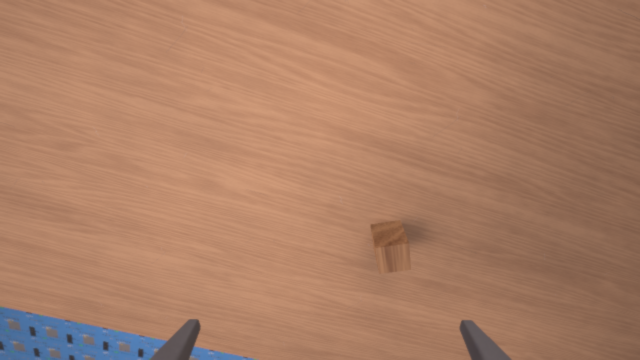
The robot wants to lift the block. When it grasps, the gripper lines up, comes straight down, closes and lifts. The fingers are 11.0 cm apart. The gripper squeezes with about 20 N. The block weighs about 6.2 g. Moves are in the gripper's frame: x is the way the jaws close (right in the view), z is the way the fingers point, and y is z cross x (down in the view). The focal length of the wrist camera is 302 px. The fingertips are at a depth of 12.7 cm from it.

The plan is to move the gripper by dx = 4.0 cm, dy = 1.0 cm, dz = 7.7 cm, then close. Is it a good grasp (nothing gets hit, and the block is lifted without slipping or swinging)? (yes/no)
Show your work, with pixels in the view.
Open fingertips: (304, 232) and (472, 231)
Their height above the table: 0.6 cm
Way in: clear.
The fingers overlap it by 1.9 cm from their tips.
Width at the pads: 2.0 cm
Once gripped, the pads press on it about 5° from head-on.
Weight: about 6.2 g
Center of mass: (389, 246), 0.7 cm horizontally from the middle of where it's gripped
The pads can hold that.
Answer: yes

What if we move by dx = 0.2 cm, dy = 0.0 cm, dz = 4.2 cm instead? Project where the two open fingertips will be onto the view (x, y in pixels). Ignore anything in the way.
(232, 256) and (433, 255)

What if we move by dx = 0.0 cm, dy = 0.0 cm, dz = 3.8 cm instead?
(225, 261) and (432, 261)

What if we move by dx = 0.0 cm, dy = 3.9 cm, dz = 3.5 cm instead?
(235, 315) and (423, 316)

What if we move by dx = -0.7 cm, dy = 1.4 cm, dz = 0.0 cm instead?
(190, 344) and (438, 345)

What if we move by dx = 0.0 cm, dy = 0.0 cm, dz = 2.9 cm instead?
(220, 274) and (437, 273)

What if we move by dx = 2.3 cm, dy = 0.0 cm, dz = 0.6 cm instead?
(256, 312) and (509, 313)

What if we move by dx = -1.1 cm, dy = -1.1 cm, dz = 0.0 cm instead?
(166, 304) and (437, 304)
